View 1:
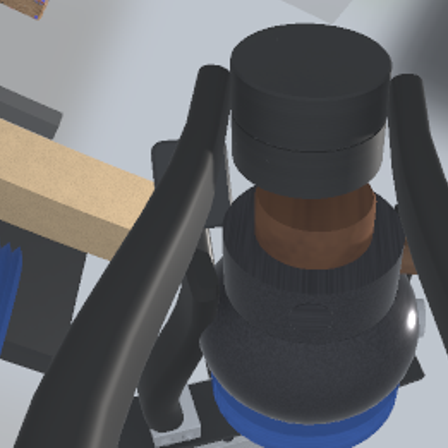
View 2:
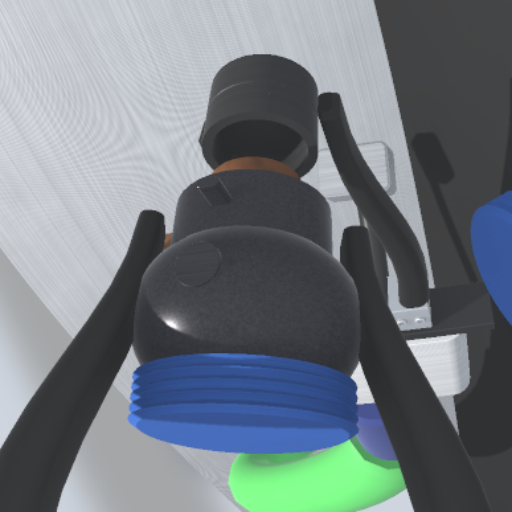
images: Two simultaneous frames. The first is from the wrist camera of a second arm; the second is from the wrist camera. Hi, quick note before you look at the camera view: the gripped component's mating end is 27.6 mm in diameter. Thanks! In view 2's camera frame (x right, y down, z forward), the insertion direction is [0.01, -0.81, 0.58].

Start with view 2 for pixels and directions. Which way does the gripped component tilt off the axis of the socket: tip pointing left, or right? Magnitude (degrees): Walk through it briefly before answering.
Tip at (255, 185)
50 mm back along its center line: (246, 353)
If it were straight, that would be at (244, 354)
The difference has a component of 2.1 px right
At about 4.16 px/mm, that's 2.1 / 4.16 = 0.5 mm
Its tail end leans asin(0.5 / 50) = 1° that way, so its tip points left
Final answer: 1 deg left

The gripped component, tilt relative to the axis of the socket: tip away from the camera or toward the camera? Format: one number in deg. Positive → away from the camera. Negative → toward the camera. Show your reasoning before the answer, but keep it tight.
Tip at (255, 185)
50 mm back along its center line: (246, 353)
If it were straight, that would be at (244, 354)
The difference has a component of 0.5 px toward the camera
At about 1.32 px/mm, that's 0.5 / 1.32 = 0.4 mm
Its tail end leans asin(0.4 / 50) = 0° that way
Final answer: 0

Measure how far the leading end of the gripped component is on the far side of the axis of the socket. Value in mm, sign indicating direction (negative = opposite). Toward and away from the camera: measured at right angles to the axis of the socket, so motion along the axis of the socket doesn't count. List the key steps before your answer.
View 2: tip at (255, 185), socket at (259, 152)
View 1: tip at (315, 193), socket at (307, 151)
Let g be the gap along the axis, d the offset away from view 2's camera, and s the offset to the right in view 2
s ≈ -0.4 mm
In view 2 it looks 9.6 mm out along the axis: 0.78 g + 0.63 d = 9.6
In view 1 it looks 2.3 mm across the axis (right is positive): 0.39 d - 0.92 s = 2.3
Solving: g = 8.3 mm, d = 5.0 mm
Final answer: 5.0
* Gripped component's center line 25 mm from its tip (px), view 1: (311, 272)
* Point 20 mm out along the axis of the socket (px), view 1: (304, 219)
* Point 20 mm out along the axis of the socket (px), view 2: (255, 210)
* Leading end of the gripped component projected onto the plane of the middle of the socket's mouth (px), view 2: (257, 162)
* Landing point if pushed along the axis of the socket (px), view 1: (317, 163)

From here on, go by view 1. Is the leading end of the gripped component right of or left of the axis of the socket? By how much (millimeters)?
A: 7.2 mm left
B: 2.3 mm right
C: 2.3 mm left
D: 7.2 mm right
B

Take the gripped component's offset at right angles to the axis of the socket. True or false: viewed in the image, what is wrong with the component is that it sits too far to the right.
True
